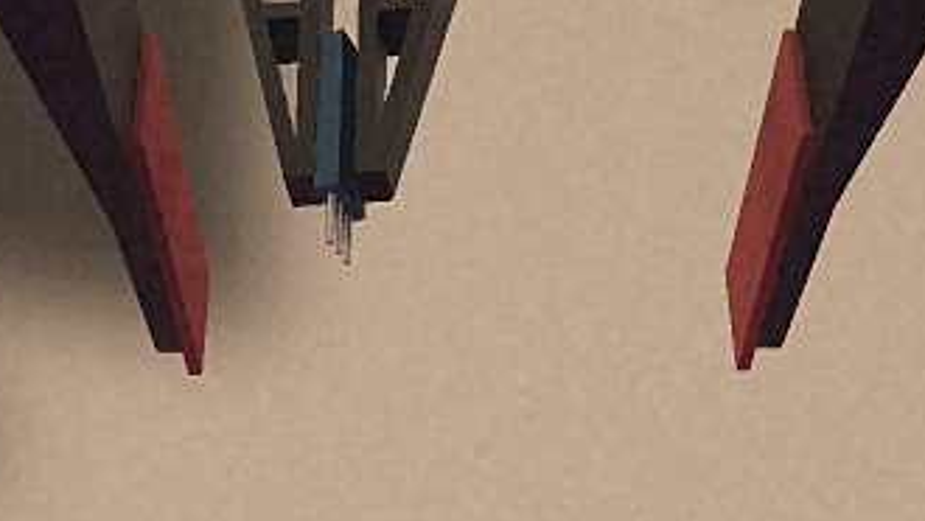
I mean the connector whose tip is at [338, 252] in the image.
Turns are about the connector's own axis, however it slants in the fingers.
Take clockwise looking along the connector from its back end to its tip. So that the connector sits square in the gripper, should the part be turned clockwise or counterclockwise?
Counterclockwise

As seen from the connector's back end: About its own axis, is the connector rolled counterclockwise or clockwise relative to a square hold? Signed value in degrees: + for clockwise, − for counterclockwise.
16

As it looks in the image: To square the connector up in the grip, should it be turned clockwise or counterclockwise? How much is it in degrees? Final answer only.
16 degrees clockwise
